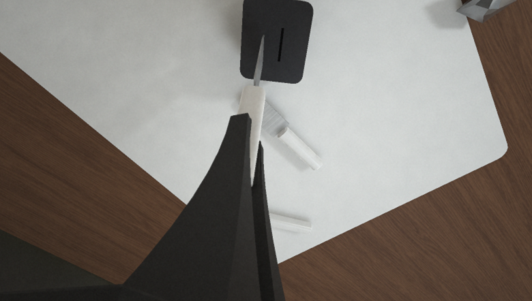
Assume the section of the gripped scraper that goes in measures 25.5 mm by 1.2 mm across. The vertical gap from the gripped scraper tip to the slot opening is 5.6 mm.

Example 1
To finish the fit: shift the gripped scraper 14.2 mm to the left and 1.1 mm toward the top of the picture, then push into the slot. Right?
No. That move goes the wrong way. Swing the gripped scraper's tail end 5 degrees to the right and 20 degrees toward the top of the picture, pivoting on its tip. Move the gripped scraper 14.2 mm to the right and 1.1 mm toward the top of the picture. Then slide it straight in.
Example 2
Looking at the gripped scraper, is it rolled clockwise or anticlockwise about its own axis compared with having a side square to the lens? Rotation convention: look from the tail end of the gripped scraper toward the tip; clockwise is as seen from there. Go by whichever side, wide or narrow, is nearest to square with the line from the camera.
Anticlockwise
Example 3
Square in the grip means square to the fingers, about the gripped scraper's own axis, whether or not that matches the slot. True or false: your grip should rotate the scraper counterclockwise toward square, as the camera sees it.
True
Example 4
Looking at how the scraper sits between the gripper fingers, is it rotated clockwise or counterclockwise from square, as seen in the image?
Clockwise
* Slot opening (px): [280, 45]
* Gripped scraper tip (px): [263, 47]
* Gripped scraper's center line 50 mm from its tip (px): [255, 87]
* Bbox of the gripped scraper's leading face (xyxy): [262, 35, 264, 59]
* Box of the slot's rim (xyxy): [277, 27, 284, 61]
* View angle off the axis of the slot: 9 degrees
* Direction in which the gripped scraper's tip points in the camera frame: [0.06, -0.76, 0.65]
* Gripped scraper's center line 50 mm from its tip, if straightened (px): [260, 61]
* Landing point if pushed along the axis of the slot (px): [263, 46]
